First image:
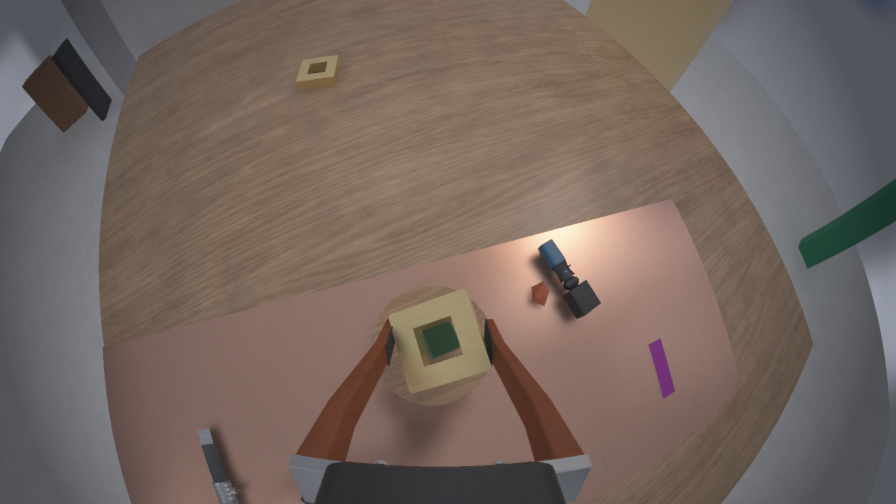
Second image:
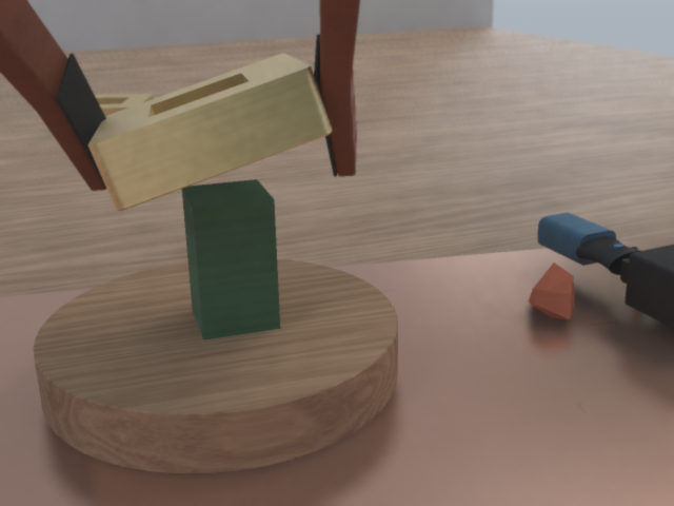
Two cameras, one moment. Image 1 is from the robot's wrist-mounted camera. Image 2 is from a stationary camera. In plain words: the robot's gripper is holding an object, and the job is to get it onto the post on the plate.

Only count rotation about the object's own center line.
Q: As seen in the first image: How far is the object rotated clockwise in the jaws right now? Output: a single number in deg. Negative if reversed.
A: -17.3
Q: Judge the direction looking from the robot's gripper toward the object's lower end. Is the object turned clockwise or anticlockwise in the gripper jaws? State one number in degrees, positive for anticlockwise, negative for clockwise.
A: 17.3
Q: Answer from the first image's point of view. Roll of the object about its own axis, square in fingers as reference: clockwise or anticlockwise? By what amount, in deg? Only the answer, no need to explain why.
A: Anticlockwise, 17.3°
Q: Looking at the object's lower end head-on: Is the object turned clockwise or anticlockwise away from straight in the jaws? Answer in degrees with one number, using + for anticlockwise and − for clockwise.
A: -17.3
